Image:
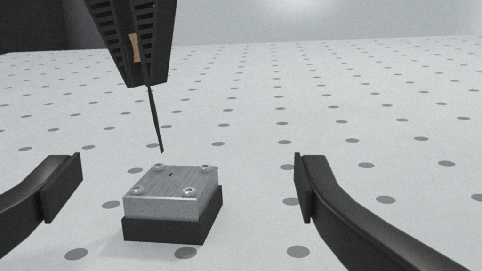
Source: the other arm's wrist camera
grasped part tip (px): (162, 152)
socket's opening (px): (170, 174)
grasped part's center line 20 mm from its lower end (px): (155, 116)
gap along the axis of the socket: 0.0106 m
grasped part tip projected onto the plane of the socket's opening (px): (164, 170)

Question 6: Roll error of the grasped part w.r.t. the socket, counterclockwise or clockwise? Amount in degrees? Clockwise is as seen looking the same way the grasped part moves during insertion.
Unclear from this view: probably between 29.0° clockwise and 28.0° counterclockwise. A closer look or another angle would help.

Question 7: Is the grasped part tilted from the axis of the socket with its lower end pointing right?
yes

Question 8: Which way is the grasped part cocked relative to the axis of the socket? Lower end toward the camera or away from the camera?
toward

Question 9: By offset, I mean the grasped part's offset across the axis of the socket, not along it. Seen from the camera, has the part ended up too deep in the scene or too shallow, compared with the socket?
Too deep

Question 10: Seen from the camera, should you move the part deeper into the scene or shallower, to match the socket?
Shallower
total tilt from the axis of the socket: 6.7°
